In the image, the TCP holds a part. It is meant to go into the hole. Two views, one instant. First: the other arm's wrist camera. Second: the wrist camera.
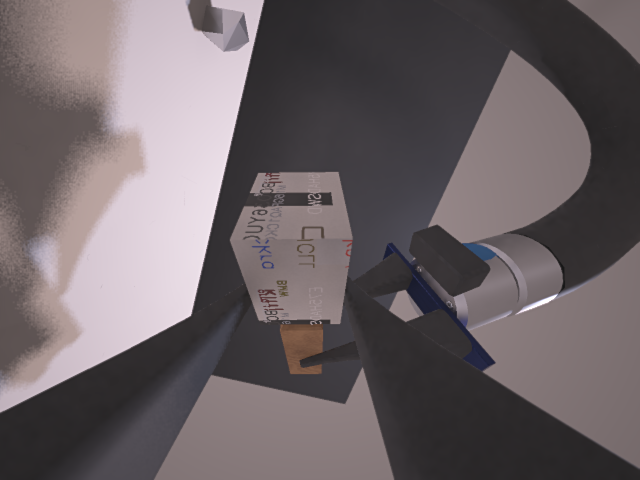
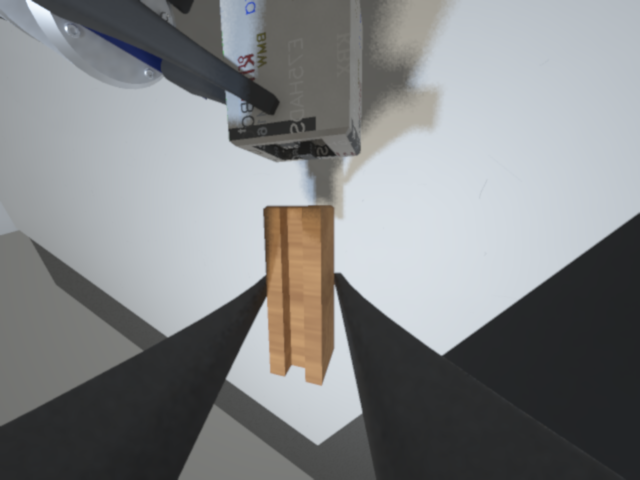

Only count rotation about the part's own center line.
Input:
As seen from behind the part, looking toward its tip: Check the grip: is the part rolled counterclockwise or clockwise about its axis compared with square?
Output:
counterclockwise

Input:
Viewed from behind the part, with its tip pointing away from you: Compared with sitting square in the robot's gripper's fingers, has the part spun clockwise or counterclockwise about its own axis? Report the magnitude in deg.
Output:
16.9° counterclockwise

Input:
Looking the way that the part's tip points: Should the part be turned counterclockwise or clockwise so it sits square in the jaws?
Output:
clockwise
